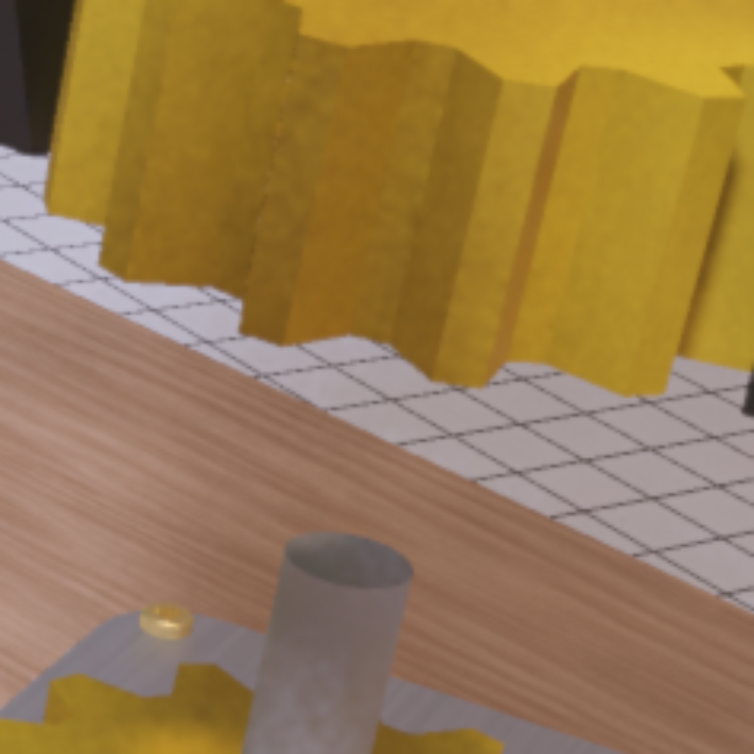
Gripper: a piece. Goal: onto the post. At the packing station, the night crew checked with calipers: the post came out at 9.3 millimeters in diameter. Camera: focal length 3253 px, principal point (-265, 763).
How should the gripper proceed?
It's lined up and straight, so slide it straight on.

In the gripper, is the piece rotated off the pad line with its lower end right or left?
right
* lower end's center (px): (417, 245)
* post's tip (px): (348, 559)
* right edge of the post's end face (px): (413, 573)
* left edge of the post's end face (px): (285, 546)
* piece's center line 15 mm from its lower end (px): (467, 31)
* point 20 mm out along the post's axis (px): (406, 300)
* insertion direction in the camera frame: [-0.11, 0.87, 0.48]
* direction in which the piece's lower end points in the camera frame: [-0.12, 0.87, 0.48]
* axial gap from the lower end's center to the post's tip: 24.1 mm
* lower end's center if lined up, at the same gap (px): (418, 244)
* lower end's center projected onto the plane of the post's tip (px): (347, 561)
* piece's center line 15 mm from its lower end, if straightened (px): (465, 31)
